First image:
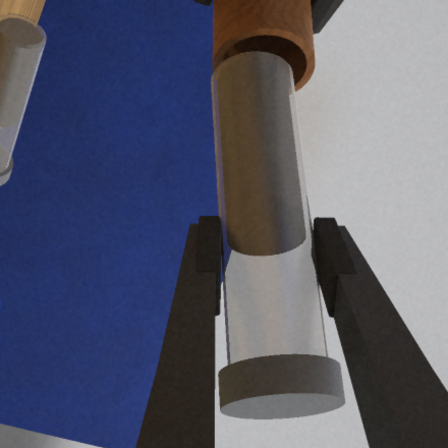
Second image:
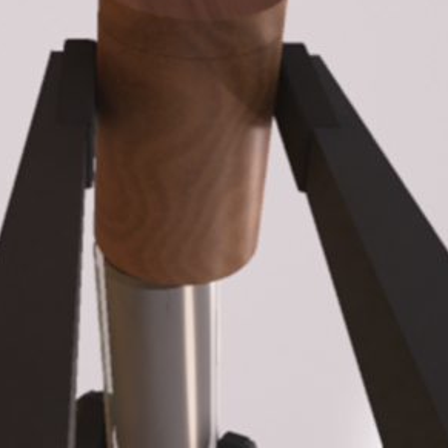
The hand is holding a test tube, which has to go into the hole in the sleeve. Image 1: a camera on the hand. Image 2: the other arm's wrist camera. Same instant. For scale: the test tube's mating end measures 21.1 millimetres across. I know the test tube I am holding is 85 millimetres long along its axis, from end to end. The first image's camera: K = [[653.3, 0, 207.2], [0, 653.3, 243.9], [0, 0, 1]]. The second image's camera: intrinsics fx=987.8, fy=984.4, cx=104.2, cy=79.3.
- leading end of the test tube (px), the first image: [251, 76]
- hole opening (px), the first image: [263, 67]
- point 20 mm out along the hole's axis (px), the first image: [265, 128]
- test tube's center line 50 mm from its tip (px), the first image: [267, 252]
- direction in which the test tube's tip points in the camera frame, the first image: [-0.05, -0.90, 0.43]
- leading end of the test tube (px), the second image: [156, 241]
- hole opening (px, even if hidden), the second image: [175, 230]
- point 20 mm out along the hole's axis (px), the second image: [168, 323]
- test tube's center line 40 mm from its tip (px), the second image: [161, 409]
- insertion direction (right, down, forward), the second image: [0.02, -0.87, -0.49]
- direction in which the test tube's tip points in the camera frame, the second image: [-0.05, -0.86, -0.50]
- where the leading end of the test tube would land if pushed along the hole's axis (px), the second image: [157, 225]
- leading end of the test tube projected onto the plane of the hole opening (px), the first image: [251, 67]

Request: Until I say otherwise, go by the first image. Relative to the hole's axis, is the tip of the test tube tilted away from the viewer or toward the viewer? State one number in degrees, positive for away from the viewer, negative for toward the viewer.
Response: -3

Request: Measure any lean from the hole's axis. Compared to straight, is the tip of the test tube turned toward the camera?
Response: Yes
